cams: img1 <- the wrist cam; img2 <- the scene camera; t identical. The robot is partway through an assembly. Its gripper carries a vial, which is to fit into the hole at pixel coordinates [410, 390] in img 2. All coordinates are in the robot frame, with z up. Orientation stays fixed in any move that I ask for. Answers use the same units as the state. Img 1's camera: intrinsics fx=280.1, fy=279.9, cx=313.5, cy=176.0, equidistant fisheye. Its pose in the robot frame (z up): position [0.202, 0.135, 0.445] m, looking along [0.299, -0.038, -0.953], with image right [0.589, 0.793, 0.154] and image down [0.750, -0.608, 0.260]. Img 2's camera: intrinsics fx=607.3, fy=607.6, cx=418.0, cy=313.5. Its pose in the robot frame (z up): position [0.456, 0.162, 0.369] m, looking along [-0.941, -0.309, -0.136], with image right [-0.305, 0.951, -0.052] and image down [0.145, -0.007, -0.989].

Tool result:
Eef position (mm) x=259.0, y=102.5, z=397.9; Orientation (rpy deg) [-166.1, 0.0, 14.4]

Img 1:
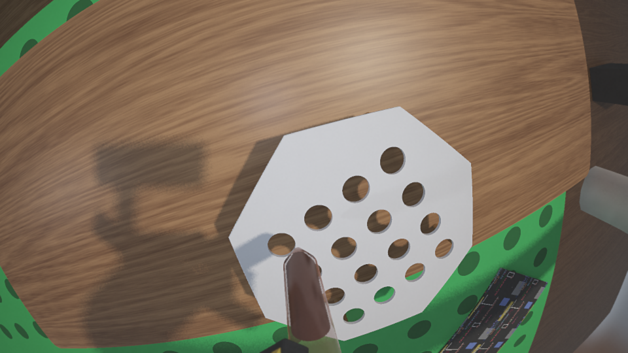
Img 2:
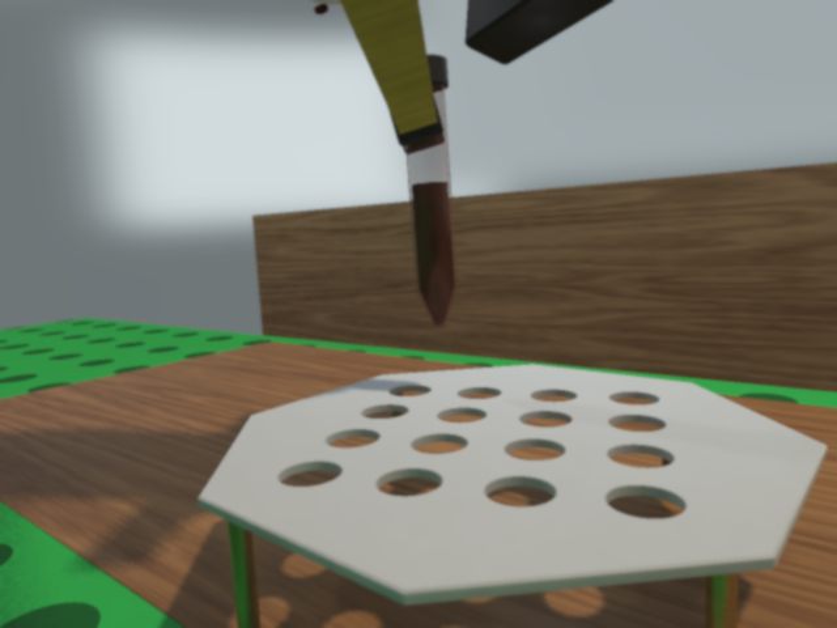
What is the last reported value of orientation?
[-166.1, 0.0, 14.4]

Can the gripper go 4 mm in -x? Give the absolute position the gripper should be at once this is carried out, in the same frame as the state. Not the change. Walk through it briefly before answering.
Now at x=259.0, y=102.5, z=397.9
Move by x=-4.0, y=0.0, z=0.0
x: 259.0 - 4.0 = 255.0
y: 102.5 + 0.0 = 102.5
z: 397.9 + 0.0 = 397.9
Answer: x=255.0, y=102.5, z=397.9
